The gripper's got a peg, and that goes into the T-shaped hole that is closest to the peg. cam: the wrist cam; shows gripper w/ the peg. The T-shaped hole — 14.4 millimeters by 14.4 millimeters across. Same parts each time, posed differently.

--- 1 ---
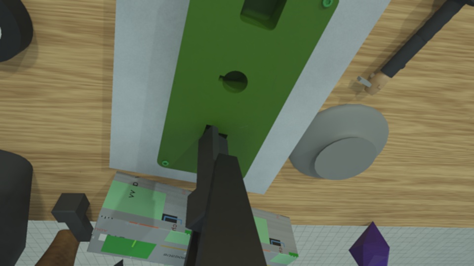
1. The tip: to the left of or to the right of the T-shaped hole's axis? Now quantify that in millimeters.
0 mm

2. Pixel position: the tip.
[215, 136]

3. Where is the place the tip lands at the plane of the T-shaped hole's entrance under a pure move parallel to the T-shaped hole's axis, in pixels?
[215, 136]

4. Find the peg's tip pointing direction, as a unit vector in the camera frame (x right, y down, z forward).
[-0.08, -0.64, 0.76]

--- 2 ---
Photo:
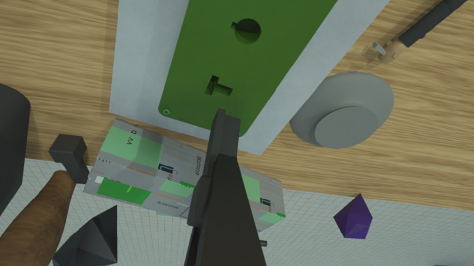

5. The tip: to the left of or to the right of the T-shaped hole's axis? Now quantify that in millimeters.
right, 6 mm

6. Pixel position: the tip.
[227, 117]

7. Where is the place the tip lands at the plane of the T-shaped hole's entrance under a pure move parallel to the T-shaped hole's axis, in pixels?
[228, 96]

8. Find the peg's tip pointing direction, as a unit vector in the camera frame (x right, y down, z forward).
[0.10, -0.84, 0.53]
